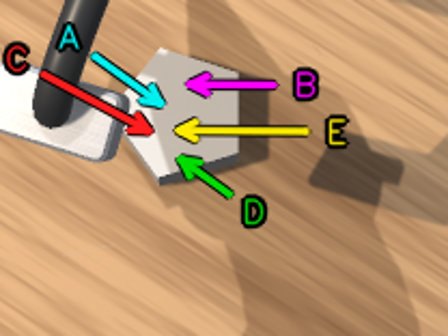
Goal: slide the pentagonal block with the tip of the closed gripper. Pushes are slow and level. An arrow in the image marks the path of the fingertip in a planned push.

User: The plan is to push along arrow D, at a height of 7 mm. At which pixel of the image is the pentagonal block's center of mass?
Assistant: (181, 117)

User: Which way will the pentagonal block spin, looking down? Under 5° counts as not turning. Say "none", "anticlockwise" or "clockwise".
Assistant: clockwise
